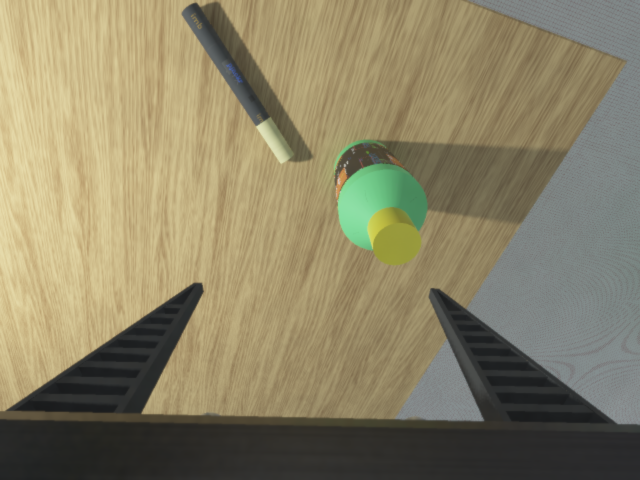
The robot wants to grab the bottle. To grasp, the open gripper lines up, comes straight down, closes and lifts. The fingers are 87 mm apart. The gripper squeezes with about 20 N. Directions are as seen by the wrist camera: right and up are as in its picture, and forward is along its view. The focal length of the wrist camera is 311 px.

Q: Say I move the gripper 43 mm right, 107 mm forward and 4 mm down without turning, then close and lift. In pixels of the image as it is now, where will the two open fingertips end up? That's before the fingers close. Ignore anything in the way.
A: (317, 270) and (436, 273)

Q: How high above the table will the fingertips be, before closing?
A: 127 mm

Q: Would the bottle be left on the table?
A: Yes

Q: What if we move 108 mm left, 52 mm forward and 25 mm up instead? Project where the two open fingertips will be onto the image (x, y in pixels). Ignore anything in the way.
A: (43, 226) and (201, 230)

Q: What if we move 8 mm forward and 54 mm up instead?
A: (210, 151) and (422, 157)
